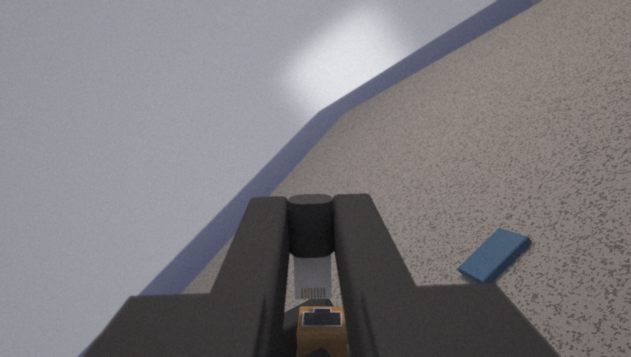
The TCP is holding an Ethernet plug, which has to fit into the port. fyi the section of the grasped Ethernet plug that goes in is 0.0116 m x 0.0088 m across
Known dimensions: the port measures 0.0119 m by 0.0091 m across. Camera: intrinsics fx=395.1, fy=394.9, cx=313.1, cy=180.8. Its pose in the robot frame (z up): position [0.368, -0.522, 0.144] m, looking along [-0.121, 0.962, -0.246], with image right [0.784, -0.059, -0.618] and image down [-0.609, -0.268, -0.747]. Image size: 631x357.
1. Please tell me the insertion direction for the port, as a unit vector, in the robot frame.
[-0.60, 0.00, -0.80]
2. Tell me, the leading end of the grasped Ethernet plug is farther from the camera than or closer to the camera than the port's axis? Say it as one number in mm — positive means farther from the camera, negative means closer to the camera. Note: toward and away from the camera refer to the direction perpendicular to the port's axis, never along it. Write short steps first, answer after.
Tip at [313, 294], port at [322, 318]
Gap along the axis ≈ 6.9 mm
Pushed straight in, it lands at [313, 312]
Its miss has a component of 6.3 px farther from the camera
Scale that way ≈ 1.84 px/mm
Offset = 6.3 / 1.84 = 3.4 mm
Answer: 3.4
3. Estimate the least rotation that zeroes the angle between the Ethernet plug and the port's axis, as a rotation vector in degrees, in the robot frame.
[3, 0, -2]
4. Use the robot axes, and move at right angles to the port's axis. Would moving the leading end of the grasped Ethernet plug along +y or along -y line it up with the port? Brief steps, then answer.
Move right ≈ 2.6 mm, along [0.80, -0.05, -0.60]
Move farther from the camera ≈ -3.4 mm, along [0.04, 1.00, -0.03]
y: 2.6 × -0.05 + -3.4 × 1.0 = -3.5 mm
Answer: -y
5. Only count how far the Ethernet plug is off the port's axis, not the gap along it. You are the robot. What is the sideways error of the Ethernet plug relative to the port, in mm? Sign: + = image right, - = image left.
-2.6 mm
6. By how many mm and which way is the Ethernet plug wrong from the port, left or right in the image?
2.6 mm left
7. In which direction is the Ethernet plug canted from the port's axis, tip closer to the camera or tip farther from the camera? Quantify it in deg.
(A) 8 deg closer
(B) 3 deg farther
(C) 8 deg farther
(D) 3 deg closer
D
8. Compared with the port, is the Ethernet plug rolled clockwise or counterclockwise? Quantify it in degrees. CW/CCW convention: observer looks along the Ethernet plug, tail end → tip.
counterclockwise, 3 deg
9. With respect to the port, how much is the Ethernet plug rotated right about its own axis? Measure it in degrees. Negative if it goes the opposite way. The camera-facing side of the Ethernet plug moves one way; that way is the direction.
3
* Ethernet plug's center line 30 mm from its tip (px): [310, 205]
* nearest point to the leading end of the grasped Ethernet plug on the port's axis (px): [321, 299]
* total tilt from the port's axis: 3 deg
